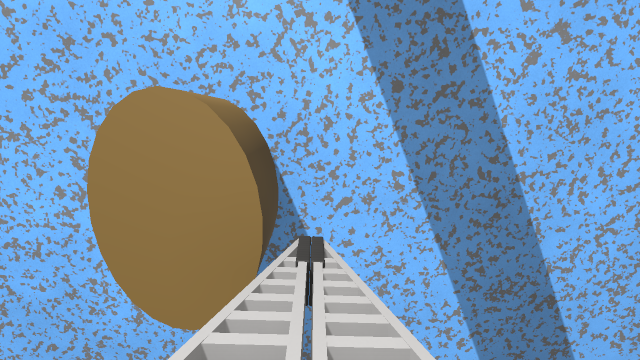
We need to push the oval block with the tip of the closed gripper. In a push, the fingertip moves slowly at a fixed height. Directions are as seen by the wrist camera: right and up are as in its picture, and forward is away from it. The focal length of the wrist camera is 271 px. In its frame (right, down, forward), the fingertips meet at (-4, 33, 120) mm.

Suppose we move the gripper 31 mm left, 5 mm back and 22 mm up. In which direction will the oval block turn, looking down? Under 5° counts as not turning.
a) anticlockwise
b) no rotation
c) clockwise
a

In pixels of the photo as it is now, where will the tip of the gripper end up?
(235, 206)

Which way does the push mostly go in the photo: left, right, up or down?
left

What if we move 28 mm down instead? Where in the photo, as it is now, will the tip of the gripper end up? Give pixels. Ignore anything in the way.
(310, 317)

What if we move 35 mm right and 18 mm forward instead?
(380, 245)

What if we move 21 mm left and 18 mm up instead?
(263, 215)

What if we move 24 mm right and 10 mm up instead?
(363, 233)

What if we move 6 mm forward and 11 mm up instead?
(311, 228)
